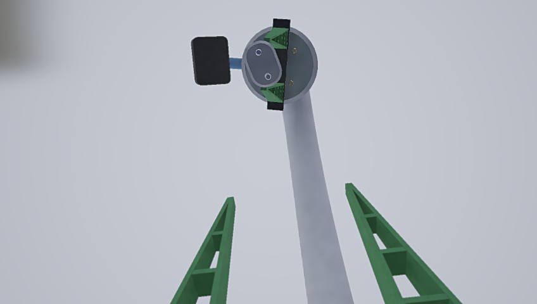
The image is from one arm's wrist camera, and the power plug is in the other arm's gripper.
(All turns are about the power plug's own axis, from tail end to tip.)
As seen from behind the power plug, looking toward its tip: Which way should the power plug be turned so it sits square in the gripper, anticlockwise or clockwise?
Anticlockwise
